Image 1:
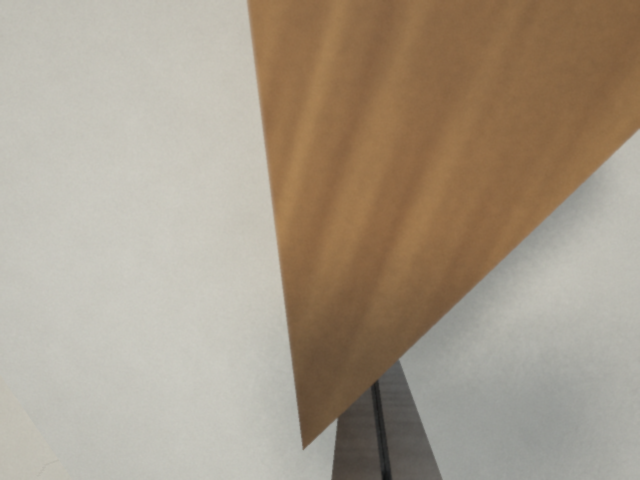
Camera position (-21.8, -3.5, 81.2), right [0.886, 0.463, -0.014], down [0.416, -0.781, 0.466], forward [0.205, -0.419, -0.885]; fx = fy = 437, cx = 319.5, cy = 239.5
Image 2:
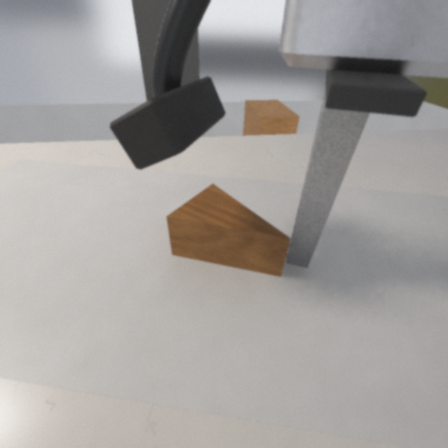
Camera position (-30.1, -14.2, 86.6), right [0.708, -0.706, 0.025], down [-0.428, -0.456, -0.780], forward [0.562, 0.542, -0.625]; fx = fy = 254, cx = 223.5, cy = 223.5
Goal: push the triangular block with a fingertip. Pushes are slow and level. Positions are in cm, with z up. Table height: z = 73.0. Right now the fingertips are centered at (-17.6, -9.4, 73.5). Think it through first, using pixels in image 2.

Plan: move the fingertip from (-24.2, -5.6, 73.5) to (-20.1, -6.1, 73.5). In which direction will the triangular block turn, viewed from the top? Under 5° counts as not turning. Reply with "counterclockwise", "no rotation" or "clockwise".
Center of mass: (220, 230)
Path: (188, 282) to (238, 254)
Looking along the push, its line passes 1.7 cm right of the center of mass.
Pushing on the right turns it counterclockwise.
Answer: counterclockwise
